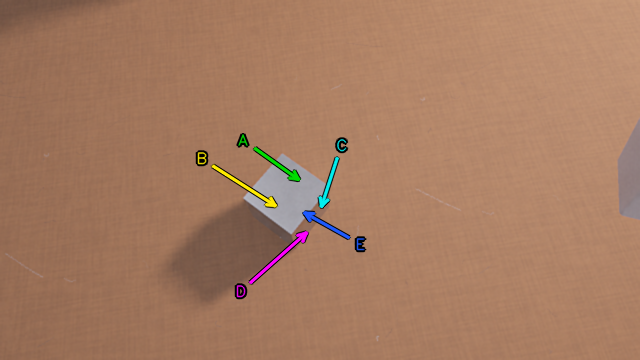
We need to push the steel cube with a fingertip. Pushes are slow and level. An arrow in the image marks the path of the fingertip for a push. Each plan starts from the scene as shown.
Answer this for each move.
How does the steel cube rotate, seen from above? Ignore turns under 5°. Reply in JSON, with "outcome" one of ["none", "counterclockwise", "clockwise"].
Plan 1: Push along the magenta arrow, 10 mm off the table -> {"outcome": "counterclockwise"}
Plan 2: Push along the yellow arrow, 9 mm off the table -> {"outcome": "counterclockwise"}
